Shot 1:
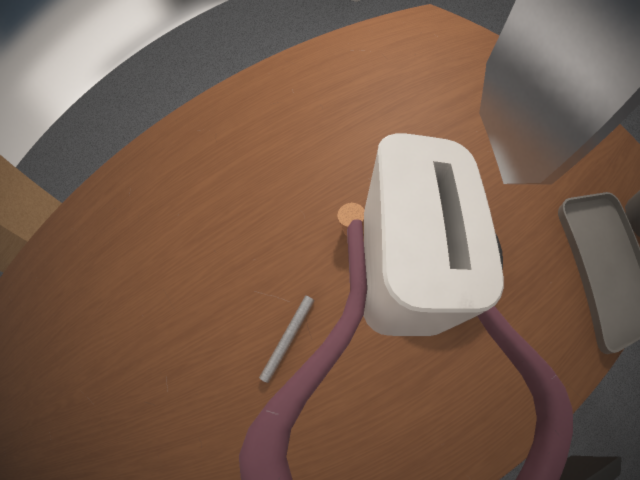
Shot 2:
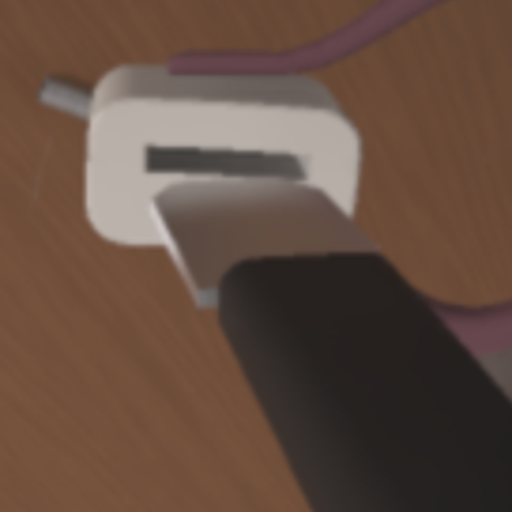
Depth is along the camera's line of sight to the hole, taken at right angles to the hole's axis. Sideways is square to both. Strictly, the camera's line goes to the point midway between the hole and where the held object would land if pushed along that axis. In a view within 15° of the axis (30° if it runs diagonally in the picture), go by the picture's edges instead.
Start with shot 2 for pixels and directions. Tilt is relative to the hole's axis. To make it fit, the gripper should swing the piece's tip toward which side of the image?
Right
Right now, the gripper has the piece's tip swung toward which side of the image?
Left
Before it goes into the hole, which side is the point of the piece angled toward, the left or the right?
It's angled toward the left.
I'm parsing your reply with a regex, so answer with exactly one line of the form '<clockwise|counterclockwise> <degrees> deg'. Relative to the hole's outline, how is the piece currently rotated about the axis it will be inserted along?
counterclockwise 4.5 deg
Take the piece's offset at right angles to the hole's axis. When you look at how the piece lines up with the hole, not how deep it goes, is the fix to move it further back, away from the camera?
Yes
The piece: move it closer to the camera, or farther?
Farther
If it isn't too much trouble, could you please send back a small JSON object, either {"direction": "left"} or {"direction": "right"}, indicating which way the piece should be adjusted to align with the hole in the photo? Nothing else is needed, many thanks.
{"direction": "right"}
